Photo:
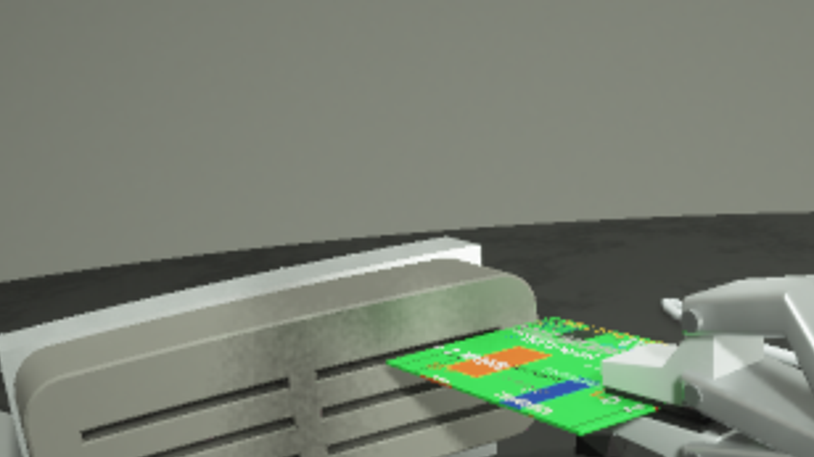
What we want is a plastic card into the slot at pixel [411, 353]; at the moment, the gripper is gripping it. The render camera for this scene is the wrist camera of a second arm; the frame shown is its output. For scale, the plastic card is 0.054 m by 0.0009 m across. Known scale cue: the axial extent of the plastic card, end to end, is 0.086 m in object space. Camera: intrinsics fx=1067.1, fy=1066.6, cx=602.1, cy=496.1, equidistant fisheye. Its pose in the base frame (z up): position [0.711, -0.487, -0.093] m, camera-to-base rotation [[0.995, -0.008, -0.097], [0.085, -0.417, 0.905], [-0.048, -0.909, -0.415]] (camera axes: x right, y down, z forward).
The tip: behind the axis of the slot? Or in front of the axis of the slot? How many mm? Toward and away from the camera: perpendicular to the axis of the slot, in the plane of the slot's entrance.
12.6 mm behind

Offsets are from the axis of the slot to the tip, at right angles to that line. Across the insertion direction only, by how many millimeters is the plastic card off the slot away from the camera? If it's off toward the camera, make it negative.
+12.6 mm

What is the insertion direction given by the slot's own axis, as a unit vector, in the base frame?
[-0.63, 0.77, 0.00]

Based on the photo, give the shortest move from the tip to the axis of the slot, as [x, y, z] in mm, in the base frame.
[-12.6, -10.3, -1.6]

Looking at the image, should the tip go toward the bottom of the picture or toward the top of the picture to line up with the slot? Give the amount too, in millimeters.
10.4 mm down

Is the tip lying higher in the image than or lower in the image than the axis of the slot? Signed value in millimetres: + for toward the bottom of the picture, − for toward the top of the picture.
-10.4

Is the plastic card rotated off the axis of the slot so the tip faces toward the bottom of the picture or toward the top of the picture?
Down

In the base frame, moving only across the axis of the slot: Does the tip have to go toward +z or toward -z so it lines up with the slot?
-z

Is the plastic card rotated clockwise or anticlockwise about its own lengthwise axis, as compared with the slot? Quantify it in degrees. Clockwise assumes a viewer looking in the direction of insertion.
1 degree anticlockwise

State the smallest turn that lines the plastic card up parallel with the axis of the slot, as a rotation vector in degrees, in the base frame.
[2, 1, -4]

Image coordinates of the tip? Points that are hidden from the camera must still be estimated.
(472, 339)

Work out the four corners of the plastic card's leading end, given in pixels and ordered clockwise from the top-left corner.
(390, 360), (547, 318), (548, 321), (390, 363)

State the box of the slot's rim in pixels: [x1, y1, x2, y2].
[315, 328, 499, 381]

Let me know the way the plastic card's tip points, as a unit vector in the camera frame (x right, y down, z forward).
[-0.61, -0.26, 0.74]

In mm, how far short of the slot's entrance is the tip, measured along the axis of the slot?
5.7 mm

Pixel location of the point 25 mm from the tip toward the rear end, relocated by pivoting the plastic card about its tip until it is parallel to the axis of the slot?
(517, 358)

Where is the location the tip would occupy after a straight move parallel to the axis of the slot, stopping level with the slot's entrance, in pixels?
(463, 335)
